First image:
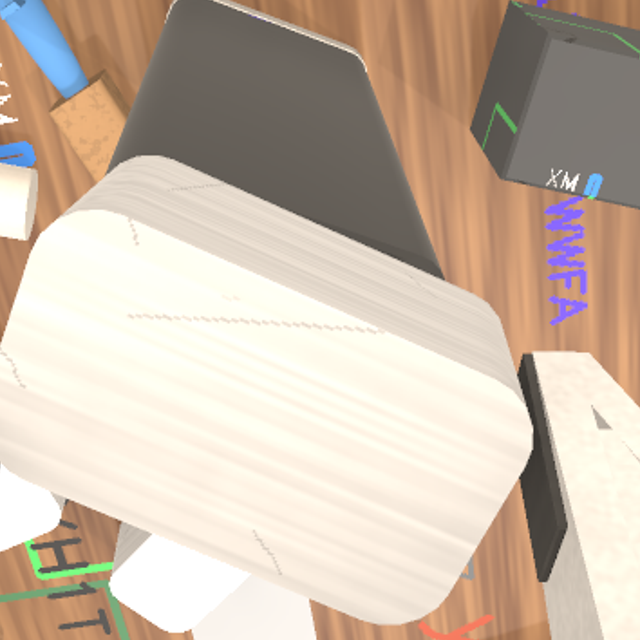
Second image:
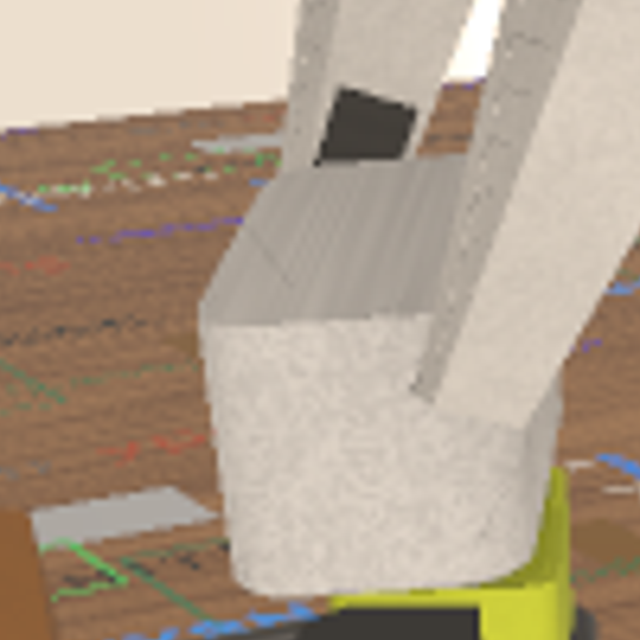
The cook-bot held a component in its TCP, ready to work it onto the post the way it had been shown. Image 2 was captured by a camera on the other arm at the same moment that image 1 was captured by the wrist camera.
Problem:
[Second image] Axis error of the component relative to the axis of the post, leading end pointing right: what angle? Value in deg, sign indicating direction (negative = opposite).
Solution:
4

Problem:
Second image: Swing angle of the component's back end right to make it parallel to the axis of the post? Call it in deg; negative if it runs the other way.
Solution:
4

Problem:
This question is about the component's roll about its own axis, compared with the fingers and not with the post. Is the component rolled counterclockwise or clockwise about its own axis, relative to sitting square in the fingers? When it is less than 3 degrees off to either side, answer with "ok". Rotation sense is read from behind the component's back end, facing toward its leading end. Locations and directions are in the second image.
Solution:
clockwise

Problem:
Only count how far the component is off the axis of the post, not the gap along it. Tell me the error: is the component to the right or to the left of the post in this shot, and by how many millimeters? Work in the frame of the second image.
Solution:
To the left, 3 millimeters

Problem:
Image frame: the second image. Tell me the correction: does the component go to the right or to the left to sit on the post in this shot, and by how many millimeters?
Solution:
To the right, 3 millimeters

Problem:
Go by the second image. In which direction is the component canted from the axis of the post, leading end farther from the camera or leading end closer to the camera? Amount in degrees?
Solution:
farther, 7 degrees

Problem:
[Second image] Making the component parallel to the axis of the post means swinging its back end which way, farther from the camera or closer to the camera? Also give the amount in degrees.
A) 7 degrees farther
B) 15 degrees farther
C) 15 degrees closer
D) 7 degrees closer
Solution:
A

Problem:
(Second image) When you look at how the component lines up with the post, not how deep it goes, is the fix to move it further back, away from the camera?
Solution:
No

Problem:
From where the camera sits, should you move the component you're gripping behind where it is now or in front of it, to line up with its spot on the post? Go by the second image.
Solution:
In front

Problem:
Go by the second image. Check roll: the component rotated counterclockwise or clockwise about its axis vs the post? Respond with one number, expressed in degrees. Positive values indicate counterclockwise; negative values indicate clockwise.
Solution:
-3

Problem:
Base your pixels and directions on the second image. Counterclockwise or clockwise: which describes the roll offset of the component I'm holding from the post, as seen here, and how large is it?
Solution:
Clockwise, 3°.
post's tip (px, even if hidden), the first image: [256, 357]
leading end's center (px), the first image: [275, 339]
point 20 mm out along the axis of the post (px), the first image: [255, 478]
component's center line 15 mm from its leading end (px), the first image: [257, 408]
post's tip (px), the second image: [454, 525]
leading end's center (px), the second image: [408, 488]
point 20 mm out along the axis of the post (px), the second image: [442, 252]
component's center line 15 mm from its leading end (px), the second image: [383, 292]
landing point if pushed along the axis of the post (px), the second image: [409, 524]
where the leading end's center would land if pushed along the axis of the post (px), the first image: [274, 326]
